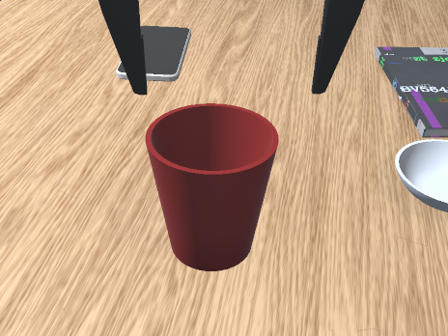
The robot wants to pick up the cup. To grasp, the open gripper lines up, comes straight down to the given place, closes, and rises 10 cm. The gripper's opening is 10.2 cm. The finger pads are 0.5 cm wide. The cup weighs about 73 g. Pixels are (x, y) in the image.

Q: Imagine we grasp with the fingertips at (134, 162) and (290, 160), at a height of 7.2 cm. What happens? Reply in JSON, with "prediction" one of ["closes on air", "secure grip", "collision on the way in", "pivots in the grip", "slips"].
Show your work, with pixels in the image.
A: Way in: clear.
The fingers overlap it by 2.0 cm from their tips.
Width at the pads: 8.2 cm
Once gripped, the pads press on it head-on.
Weight: about 73 g
Center of mass: (211, 196), 0.5 cm horizontally from the middle of where it's gripped
The pads can hold that.
Answer: {"prediction": "secure grip"}
